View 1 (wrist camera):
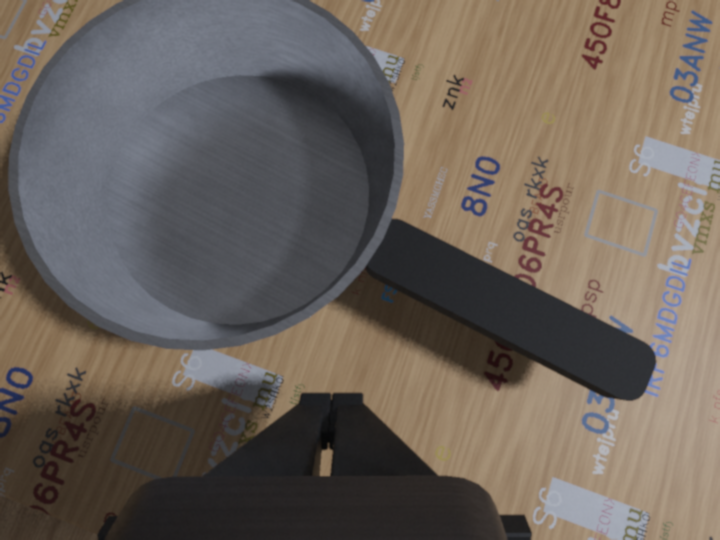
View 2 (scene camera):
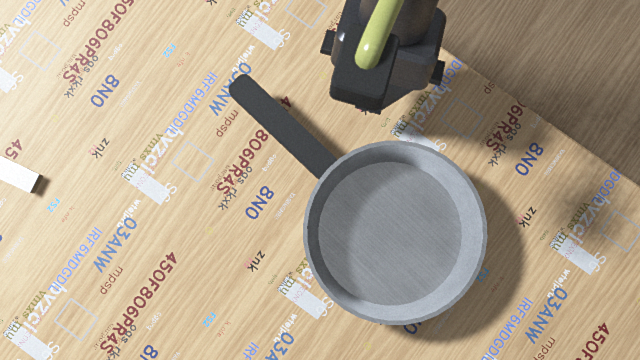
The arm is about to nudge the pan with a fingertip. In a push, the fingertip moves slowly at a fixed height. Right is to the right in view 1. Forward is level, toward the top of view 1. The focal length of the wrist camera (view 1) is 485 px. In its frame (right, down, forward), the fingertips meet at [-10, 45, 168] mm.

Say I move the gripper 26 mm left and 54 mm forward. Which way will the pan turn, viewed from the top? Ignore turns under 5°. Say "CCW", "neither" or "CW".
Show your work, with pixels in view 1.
The push goes from [332, 400] to [263, 248].
In view 1, it goes mostly up.
The center of mass is at [244, 189]. Projected to the push's height, it's at [226, 163].
The push's line passes through the center of mass.
Pushing up, through the center of mass, slides it with almost no turn.
Answer: neither

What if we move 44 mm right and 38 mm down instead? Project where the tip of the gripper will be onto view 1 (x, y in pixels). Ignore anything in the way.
[440, 393]

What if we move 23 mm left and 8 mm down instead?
[270, 398]
